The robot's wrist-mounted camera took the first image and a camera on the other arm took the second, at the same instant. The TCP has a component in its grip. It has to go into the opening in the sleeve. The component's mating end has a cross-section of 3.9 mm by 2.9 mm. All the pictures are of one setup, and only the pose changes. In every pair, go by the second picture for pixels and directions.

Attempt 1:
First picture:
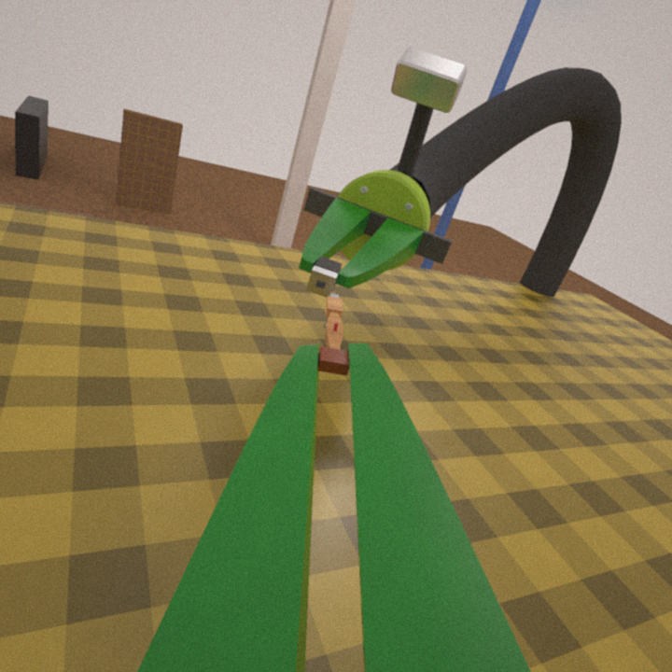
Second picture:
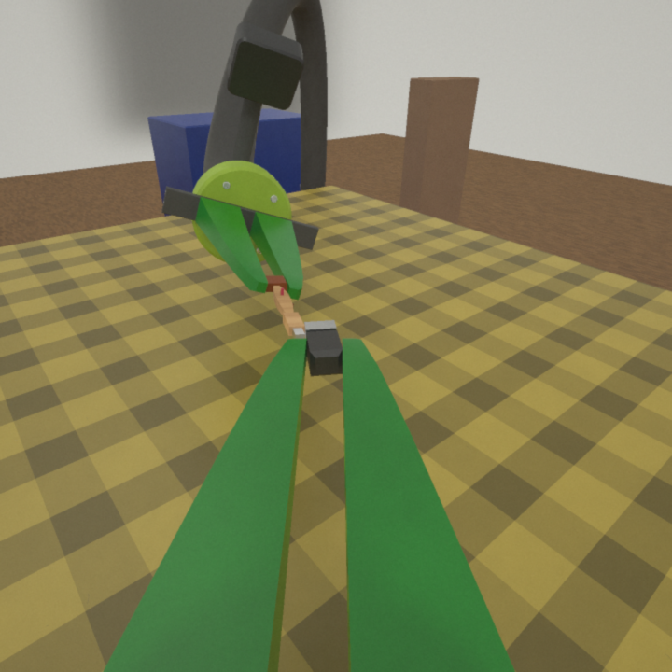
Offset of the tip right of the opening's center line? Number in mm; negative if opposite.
-8.0
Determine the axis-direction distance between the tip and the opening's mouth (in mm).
2.5

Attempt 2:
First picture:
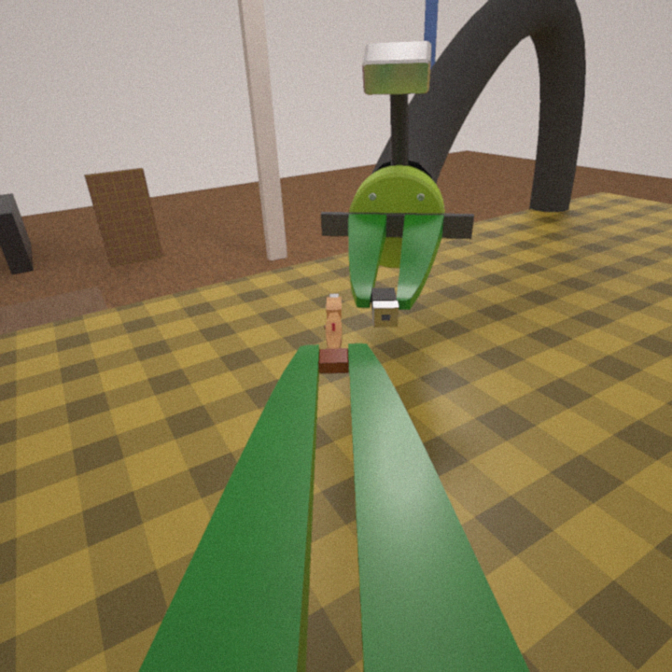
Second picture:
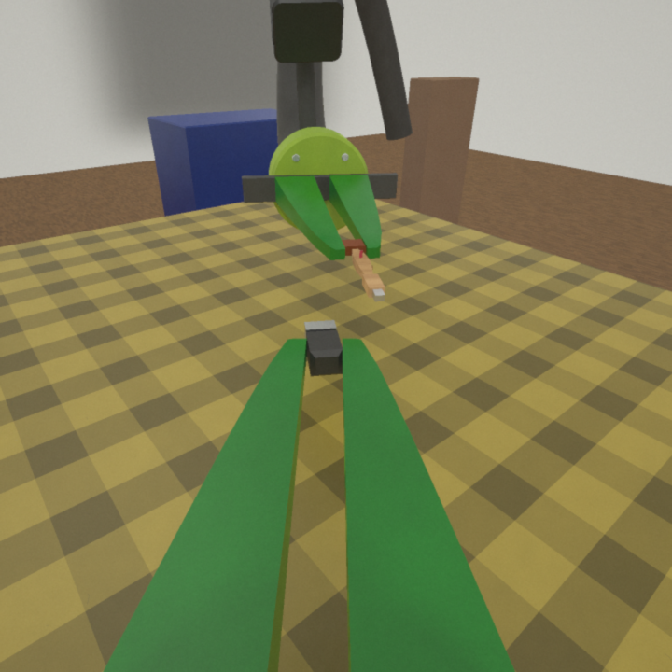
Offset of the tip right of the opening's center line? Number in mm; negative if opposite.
27.2
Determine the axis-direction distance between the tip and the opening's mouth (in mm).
2.1

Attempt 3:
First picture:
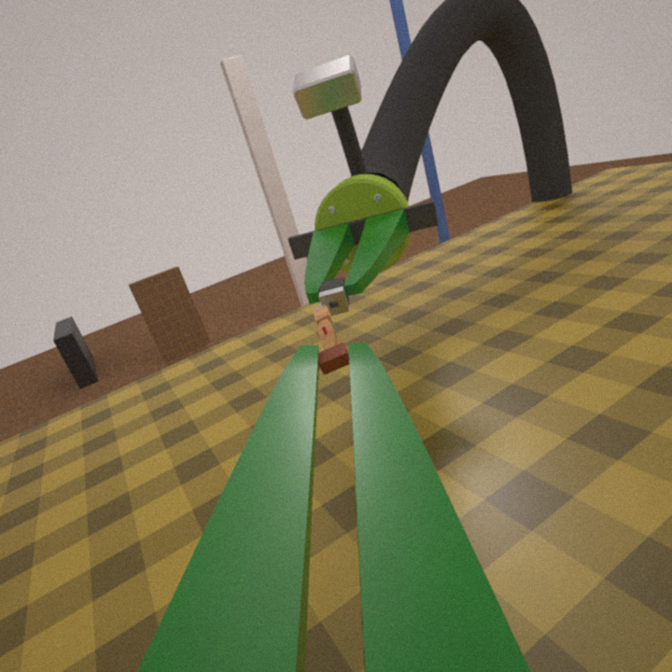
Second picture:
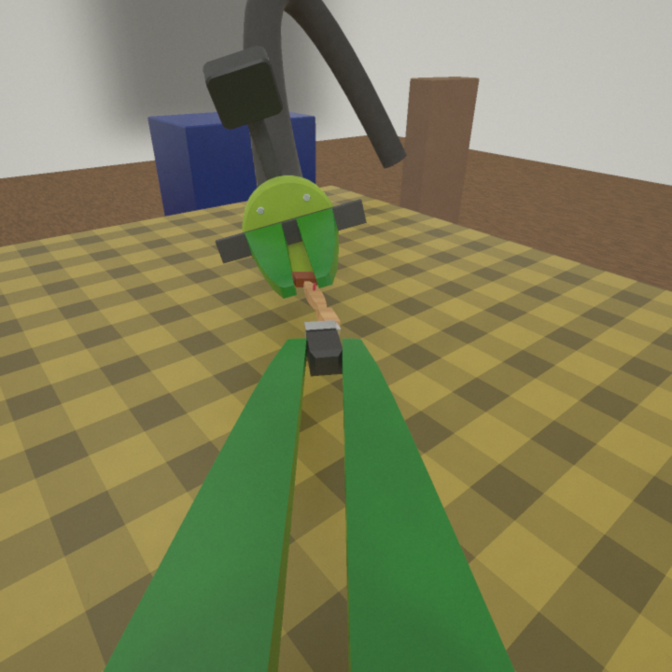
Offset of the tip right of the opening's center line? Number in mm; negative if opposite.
6.3
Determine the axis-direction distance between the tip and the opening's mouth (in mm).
0.4
